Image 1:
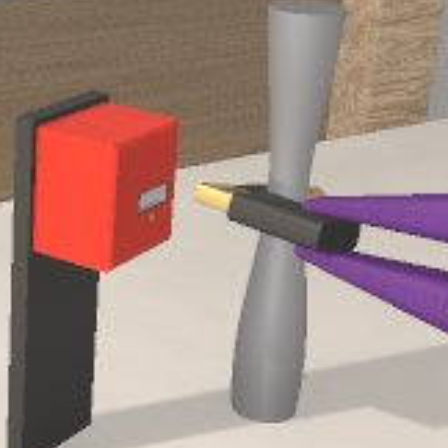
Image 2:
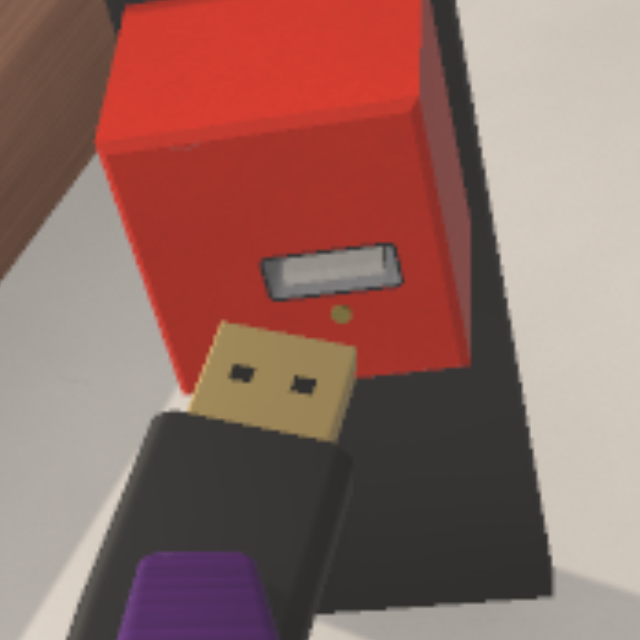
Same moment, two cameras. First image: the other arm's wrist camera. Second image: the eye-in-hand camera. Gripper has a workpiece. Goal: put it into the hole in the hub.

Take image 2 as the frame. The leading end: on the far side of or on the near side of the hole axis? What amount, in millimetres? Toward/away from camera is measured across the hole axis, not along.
Near side, 5 mm

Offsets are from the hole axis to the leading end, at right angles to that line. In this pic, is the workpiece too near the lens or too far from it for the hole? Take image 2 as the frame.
Too near

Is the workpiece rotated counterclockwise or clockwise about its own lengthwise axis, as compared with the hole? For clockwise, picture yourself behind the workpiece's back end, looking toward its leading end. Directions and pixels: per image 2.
Clockwise

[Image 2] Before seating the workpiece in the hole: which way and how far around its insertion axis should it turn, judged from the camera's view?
counterclockwise 14°

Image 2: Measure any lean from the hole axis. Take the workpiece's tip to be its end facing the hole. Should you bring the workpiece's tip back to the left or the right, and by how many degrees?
The left, 10°

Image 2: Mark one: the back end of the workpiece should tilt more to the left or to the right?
right

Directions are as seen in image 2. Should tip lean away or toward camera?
away
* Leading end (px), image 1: (210, 191)
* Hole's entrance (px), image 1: (153, 197)
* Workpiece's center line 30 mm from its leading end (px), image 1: (312, 227)
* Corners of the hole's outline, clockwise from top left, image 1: (140, 194), (166, 182), (165, 200), (139, 213)
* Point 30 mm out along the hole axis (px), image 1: (260, 226)
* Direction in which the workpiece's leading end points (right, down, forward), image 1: [-0.65, -0.30, 0.70]
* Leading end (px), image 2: (288, 350)
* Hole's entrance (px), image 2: (331, 272)
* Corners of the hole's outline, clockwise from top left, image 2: (262, 261), (391, 245), (400, 283), (273, 298)
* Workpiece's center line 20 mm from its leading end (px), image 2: (227, 526)
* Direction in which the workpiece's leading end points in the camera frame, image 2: [0.28, -0.72, 0.64]
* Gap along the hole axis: 17 mm
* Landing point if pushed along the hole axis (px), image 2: (300, 226)
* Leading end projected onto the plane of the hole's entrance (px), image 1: (151, 176)

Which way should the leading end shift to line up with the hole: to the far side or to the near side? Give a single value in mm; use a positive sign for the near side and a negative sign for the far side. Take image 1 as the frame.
-4
